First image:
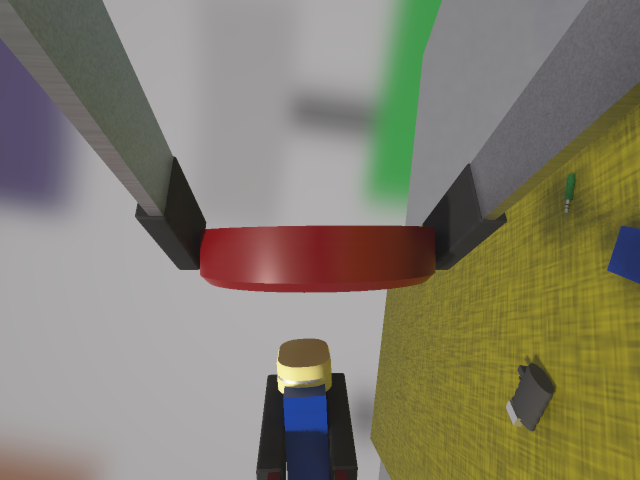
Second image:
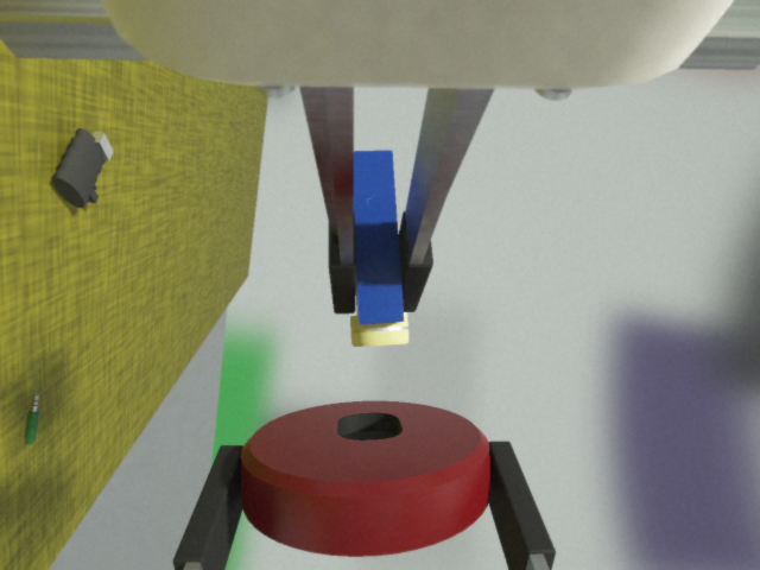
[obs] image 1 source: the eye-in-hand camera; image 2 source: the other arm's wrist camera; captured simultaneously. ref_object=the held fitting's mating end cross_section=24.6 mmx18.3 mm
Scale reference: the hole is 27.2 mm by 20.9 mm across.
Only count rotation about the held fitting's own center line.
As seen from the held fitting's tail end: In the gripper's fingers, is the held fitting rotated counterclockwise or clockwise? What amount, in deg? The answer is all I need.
Clockwise, 0.1°
